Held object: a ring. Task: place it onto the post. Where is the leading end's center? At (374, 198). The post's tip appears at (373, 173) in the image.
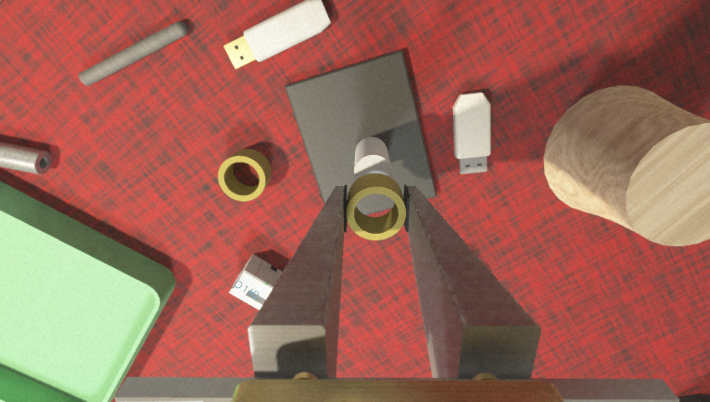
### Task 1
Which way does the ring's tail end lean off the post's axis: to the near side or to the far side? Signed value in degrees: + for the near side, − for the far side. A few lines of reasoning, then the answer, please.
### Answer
If it were straight, the ring would be seen about 20° from end-on
It's seen about 24° from end-on
Its tail end leans 24 - 20 = 4° to the far side, so its leading end points to the near side
Answer: -4
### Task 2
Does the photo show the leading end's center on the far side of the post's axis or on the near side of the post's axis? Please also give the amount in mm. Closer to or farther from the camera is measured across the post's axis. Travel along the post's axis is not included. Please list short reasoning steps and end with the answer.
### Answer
Leading end at (374, 198), post at (373, 173)
Gap along the axis ≈ 2.2 mm
Pushed straight on, it lands at (374, 196)
Its miss has a component of 23.5 px to the far side
Scale that way ≈ 2.12 px/mm
Offset = 23.5 / 2.12 = 11.1 mm
Answer: far side, 11.1 mm
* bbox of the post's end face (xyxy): [354, 155, 392, 191]
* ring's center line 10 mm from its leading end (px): (375, 208)
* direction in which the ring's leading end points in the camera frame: [0.01, -0.41, 0.91]
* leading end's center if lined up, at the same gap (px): (373, 175)
